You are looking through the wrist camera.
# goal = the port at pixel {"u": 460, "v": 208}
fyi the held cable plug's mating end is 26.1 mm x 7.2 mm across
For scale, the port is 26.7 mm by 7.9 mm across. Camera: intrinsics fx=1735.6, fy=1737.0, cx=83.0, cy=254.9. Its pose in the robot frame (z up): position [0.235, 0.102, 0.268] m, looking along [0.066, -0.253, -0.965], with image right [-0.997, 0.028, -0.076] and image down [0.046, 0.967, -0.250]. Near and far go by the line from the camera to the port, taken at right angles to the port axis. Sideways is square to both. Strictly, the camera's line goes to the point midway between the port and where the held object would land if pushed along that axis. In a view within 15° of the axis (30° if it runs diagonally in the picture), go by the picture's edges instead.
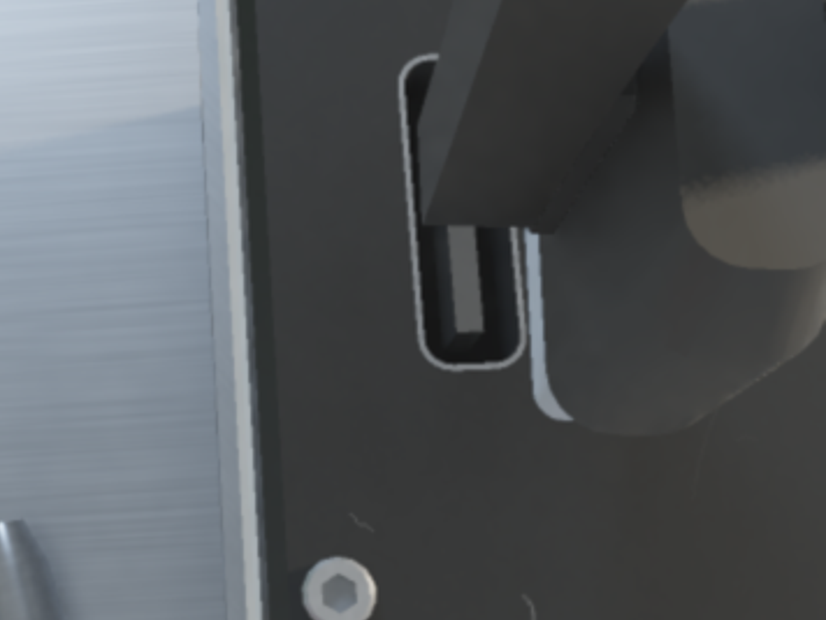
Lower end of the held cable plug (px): [574, 248]
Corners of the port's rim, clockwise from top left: [401, 61], [494, 56], [523, 362], [425, 366]
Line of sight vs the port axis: 17.8 degrees
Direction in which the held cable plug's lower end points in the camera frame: [-0.01, 0.32, 0.95]
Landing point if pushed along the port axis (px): [535, 298]
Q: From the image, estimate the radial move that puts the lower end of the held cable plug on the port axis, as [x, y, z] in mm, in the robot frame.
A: [5.5, -8.0, 0.0]
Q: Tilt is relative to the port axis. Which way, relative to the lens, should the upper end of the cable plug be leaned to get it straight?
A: Toward the lens
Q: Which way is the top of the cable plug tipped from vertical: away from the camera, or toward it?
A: away
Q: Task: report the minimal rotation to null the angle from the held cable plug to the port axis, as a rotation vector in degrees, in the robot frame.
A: [-4, 5, 0]
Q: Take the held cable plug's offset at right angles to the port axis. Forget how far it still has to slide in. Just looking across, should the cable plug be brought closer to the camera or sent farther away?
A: farther away
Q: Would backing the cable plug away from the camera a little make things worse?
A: No
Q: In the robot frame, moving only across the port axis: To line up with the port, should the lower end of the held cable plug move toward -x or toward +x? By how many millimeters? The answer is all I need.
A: +x, 5.5 mm
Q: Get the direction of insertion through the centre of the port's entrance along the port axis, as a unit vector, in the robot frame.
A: [0.00, 0.00, -1.00]
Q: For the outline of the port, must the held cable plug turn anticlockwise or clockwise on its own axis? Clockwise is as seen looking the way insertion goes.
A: Anticlockwise
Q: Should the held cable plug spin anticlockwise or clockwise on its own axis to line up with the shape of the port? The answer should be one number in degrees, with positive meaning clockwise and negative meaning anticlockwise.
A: -3.4
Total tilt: 6.1 degrees
